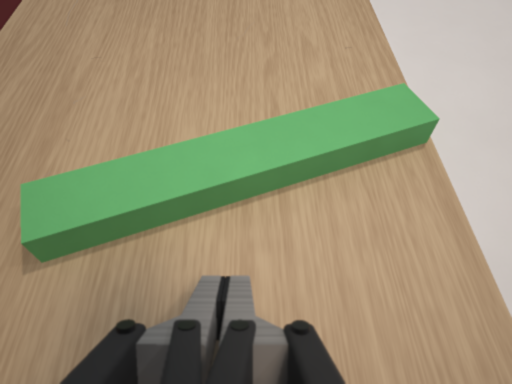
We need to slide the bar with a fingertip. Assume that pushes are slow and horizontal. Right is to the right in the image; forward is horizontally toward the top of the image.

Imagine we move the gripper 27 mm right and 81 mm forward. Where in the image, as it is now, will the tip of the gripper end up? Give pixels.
(288, 133)

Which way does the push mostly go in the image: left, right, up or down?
up

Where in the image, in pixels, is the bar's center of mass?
(246, 161)

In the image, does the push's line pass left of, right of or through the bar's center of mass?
Right of it

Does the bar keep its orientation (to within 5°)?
No

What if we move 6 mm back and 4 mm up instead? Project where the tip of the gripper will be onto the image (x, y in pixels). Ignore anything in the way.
(224, 306)
